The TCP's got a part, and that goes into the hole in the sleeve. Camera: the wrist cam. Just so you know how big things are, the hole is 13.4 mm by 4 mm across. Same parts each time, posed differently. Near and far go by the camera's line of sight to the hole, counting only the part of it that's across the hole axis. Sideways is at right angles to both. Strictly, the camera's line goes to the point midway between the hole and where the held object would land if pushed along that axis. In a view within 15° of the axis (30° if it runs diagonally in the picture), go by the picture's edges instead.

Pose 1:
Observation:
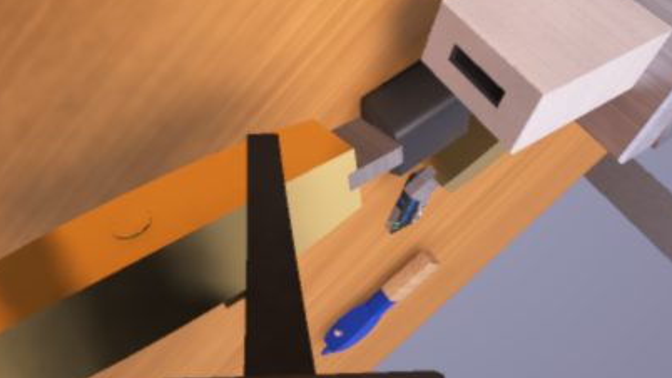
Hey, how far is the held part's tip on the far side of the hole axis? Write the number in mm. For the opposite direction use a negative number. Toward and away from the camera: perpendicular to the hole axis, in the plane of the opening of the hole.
-1.4

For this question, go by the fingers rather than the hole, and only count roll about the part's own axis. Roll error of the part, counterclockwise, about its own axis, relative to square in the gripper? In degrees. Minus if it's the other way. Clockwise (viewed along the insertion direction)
+19

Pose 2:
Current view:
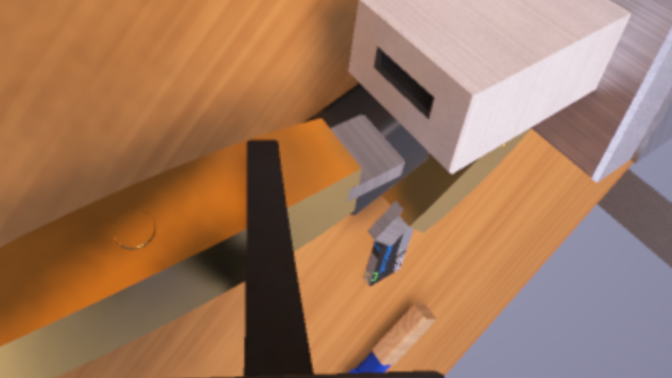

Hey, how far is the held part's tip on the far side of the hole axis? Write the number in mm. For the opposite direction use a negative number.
+11.1

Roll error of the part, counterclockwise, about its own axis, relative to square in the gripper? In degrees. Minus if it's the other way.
0

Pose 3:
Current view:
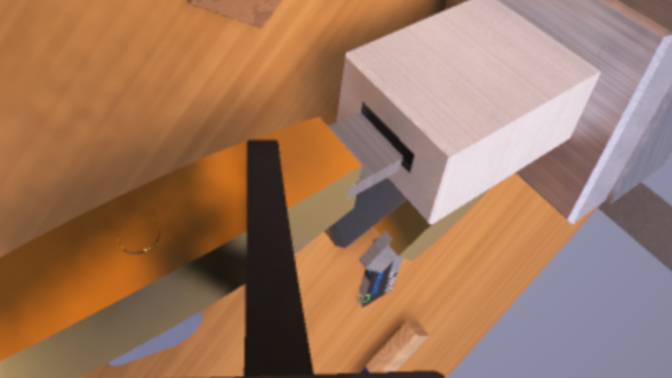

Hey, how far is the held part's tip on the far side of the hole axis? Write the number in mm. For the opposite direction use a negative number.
0.0

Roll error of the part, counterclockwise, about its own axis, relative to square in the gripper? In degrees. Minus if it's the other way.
0

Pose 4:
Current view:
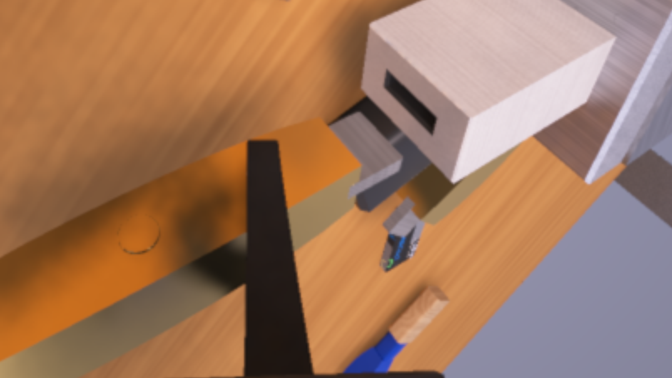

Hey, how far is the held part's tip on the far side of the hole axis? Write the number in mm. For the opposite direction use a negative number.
-1.7

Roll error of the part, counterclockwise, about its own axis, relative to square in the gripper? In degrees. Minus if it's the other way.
0

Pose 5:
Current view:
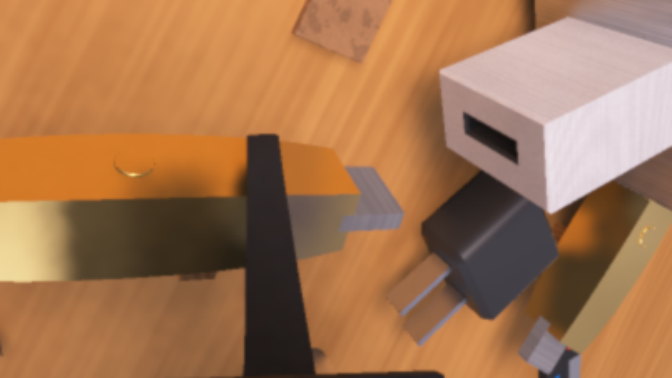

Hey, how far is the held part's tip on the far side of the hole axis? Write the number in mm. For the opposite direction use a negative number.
-1.5

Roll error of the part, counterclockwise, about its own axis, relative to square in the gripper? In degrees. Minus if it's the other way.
+13

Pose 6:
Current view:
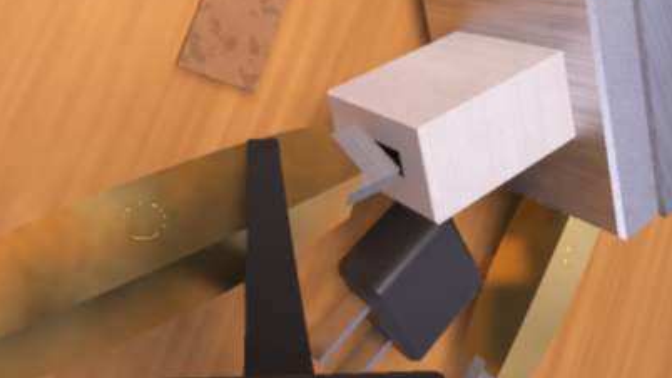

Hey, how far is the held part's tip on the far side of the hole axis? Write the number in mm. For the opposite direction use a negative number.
-4.6

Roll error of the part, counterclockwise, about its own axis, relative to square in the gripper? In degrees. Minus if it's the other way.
0

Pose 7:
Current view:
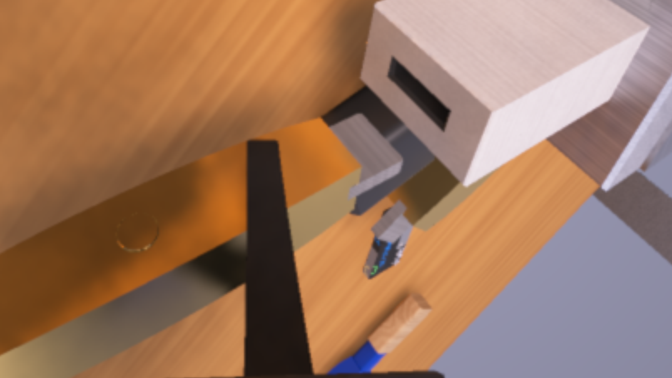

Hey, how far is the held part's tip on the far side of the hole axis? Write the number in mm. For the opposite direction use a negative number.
+13.0

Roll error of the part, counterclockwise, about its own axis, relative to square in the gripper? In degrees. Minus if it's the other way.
0
